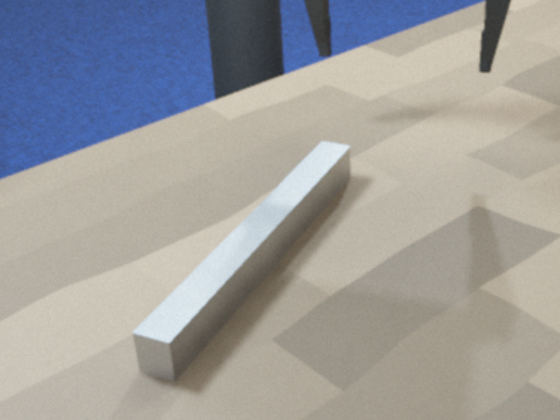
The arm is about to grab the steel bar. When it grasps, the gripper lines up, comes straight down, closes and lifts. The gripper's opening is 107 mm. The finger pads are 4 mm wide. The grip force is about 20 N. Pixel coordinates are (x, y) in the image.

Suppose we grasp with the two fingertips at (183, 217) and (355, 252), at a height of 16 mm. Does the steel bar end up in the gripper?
Yes.
